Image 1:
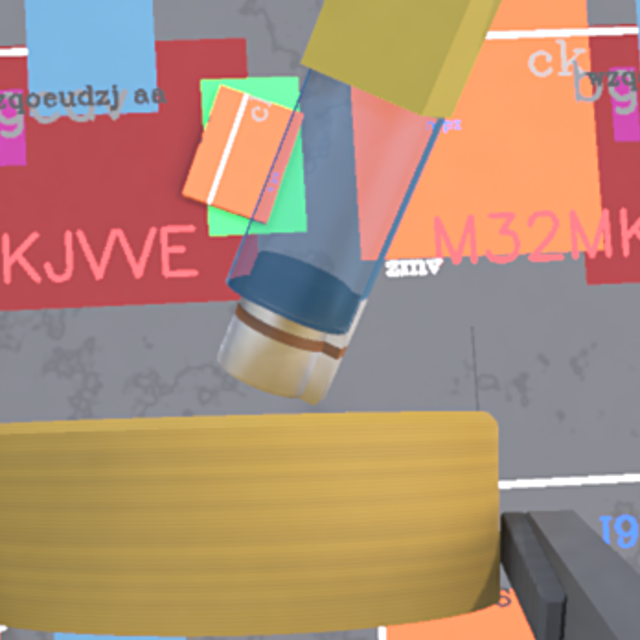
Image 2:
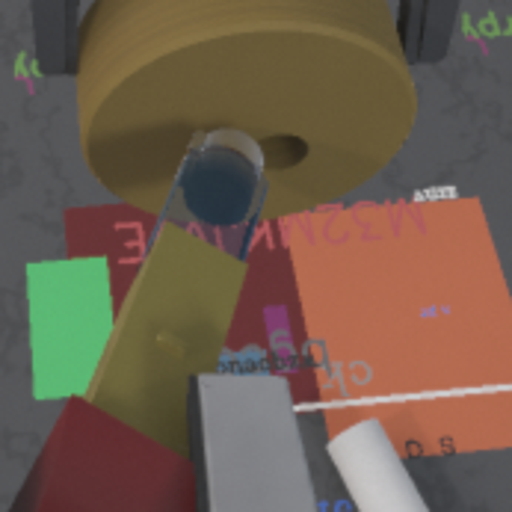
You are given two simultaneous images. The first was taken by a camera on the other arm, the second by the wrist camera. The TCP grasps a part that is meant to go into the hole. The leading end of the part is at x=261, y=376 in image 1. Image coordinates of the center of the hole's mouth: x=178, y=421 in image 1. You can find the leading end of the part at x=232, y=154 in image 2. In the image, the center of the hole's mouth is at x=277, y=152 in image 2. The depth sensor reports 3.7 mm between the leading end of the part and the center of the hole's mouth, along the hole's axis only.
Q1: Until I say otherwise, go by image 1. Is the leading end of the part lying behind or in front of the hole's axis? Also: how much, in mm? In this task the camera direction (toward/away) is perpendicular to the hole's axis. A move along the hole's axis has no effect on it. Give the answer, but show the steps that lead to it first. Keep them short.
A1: Image 1: tip at x=261, y=376, hole at x=178, y=421
Image 2: tip at x=232, y=154, hole at x=277, y=152
Let g be the gap along the axis, d the offset away from image 1's camera, and s the offset to the right in image 1
s ≈ 7.6 mm
In image 1 it looks 3.8 mm out along the axis: 1.0 g - 0.01 d = 3.8
In image 2 it looks -0.8 mm out along the axis: 0.84 g + 0.53 d - 0.13 s = -0.8
Solving: g = 3.7 mm, d = -5.6 mm
Final answer: In front, 5.6 mm
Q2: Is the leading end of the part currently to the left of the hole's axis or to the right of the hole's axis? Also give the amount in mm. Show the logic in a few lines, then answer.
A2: Tip at x=261, y=376, hole at x=178, y=421
Gap along the axis ≈ 3.7 mm
Pushed straight in, it lands at x=262, y=418
Its miss has a component of 84.3 px to the right
Scale that way ≈ 11.04 px/mm
Offset = 84.3 / 11.04 = 7.6 mm
Final answer: Right, 7.6 mm
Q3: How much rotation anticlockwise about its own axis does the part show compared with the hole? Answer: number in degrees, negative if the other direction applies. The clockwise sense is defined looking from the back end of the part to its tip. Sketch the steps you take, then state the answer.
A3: Across its tip, its midline runs from x=214, y=353 to x=309, y=400
Matched to the hole, that would run from x=211, y=356 to x=312, y=396
So it's rolled about 17° clockwise
Final answer: -17
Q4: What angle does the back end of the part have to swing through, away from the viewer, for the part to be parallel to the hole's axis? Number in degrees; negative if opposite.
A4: 20
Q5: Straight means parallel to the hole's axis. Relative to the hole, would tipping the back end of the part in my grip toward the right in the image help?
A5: No
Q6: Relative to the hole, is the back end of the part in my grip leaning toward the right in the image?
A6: Yes
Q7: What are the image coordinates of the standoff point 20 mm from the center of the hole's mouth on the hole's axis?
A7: x=172, y=203
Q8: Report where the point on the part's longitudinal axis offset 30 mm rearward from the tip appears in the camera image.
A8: x=399, y=43
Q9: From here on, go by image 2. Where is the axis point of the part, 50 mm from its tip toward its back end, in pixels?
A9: x=127, y=438
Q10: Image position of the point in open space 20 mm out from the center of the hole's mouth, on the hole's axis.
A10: x=305, y=284
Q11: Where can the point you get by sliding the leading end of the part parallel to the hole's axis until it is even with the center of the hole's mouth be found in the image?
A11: x=228, y=131
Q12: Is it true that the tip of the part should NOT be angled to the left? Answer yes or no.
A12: no
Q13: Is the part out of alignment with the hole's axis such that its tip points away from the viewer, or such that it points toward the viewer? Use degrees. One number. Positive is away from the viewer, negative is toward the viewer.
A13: 25
